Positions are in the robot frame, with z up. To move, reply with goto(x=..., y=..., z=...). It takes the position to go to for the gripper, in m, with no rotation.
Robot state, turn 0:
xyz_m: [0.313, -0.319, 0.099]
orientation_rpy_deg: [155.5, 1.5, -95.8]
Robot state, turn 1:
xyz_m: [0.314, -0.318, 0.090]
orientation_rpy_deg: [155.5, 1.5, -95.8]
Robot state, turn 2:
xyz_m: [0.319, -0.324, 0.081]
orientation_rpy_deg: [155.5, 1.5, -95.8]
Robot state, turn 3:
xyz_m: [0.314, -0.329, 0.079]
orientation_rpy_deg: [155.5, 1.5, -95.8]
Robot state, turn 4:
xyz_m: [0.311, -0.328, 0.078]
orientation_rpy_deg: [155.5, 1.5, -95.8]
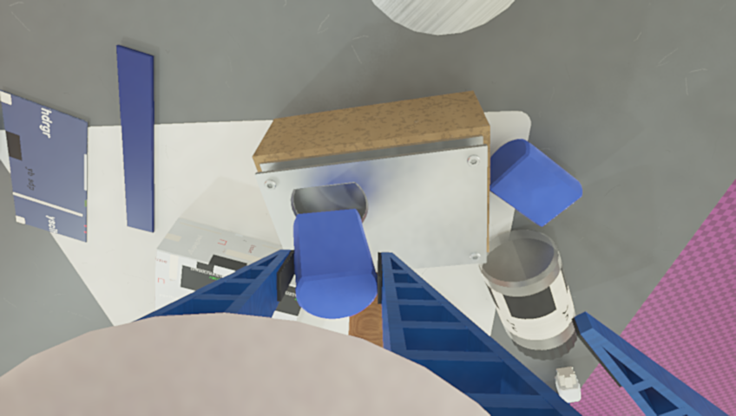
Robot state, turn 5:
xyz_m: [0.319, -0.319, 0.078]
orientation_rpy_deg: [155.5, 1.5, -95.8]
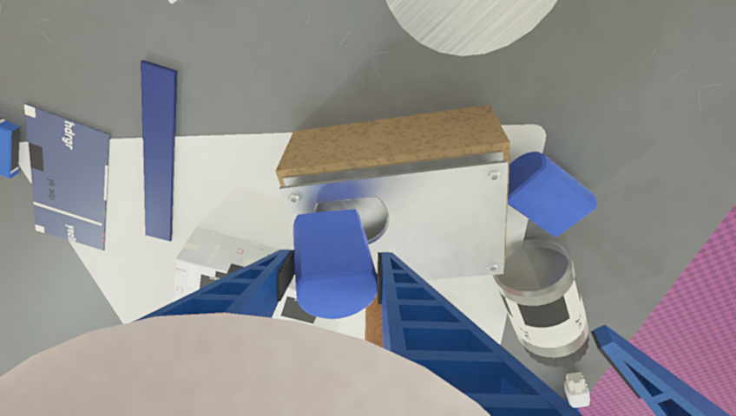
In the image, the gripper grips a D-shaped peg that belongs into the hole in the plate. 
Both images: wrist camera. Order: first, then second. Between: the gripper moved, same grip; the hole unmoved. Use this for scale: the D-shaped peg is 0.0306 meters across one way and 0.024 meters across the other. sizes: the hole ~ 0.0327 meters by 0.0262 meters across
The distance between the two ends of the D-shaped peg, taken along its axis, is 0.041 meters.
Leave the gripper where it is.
goto(x=0.319, y=-0.319, z=0.078)
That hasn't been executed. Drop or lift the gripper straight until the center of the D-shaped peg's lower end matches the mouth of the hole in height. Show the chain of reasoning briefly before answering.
Now at [0.319, -0.319, 0.078]
Move by [0.000, 0.000, -0.004]
x: 0.319 + 0.000 = 0.319
y: -0.319 + 0.000 = -0.319
z: 0.078 - 0.004 = 0.074
Final answer: goto(x=0.319, y=-0.319, z=0.074)
